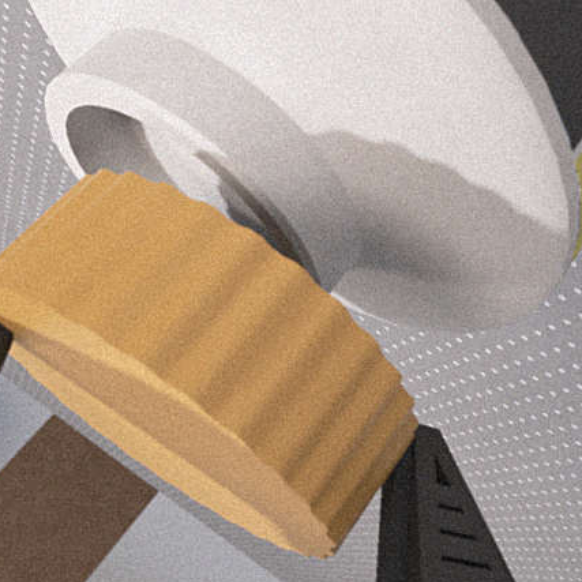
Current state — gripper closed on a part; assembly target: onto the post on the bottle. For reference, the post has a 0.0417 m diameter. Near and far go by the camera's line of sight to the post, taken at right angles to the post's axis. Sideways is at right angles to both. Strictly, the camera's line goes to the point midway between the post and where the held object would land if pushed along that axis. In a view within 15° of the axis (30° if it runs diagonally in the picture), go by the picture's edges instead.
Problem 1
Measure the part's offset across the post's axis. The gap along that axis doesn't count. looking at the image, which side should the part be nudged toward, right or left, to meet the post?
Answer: left
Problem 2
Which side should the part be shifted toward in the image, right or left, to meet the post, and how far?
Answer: Left, 15 mm
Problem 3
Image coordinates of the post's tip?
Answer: [179, 213]
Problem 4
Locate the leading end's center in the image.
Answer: [246, 322]
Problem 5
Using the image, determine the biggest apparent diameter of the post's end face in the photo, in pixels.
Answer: 336
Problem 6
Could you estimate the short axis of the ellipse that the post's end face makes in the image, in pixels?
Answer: 113
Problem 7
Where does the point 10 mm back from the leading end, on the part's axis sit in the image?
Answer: [191, 387]
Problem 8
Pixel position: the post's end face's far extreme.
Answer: [152, 254]
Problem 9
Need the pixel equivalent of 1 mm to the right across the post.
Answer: 8.3
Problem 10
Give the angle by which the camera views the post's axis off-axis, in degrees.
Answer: 70
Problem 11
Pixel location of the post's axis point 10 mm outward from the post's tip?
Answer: [123, 270]
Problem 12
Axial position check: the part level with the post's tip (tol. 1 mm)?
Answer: No
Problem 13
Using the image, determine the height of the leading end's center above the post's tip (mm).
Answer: 7
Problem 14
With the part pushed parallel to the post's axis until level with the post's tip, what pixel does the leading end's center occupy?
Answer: [284, 278]
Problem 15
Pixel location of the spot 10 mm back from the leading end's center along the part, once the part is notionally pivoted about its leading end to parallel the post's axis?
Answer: [191, 387]
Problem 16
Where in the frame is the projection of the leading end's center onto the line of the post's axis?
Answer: [138, 255]
